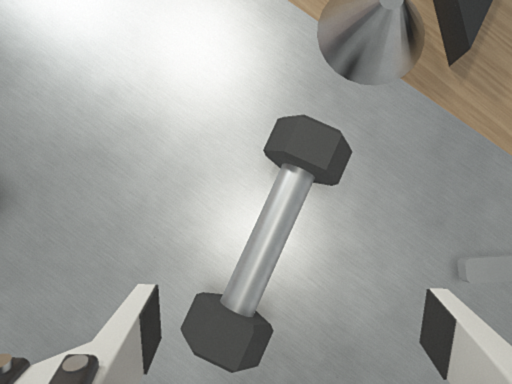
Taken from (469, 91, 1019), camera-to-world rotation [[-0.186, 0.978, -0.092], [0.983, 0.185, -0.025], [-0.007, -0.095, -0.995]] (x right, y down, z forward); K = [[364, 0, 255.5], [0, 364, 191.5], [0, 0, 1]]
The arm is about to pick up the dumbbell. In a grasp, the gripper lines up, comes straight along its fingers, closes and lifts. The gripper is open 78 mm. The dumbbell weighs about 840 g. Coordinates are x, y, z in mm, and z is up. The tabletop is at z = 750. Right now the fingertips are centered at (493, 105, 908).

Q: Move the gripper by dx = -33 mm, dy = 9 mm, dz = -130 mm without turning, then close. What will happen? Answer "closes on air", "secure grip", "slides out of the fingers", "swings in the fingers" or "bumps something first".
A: slides out of the fingers

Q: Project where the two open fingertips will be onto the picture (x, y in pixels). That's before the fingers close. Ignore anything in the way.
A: (236, 218) and (354, 219)

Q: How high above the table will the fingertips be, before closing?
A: 28 mm
